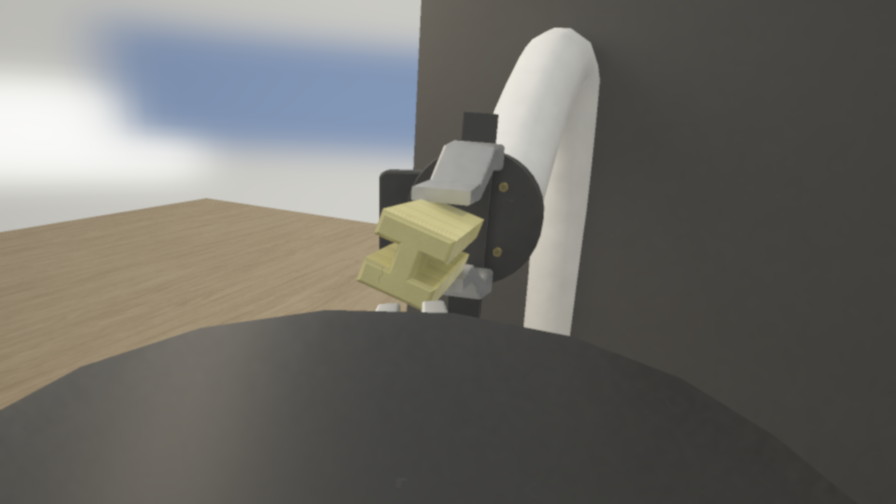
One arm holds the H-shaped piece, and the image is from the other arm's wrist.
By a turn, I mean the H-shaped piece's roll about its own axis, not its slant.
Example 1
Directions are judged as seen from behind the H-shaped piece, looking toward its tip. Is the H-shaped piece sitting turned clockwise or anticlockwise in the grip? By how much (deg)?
18° anticlockwise
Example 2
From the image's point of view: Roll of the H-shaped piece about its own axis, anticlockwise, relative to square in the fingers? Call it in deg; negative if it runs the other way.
-18
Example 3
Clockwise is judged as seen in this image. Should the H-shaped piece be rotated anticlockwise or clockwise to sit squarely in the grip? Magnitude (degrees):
18° anticlockwise
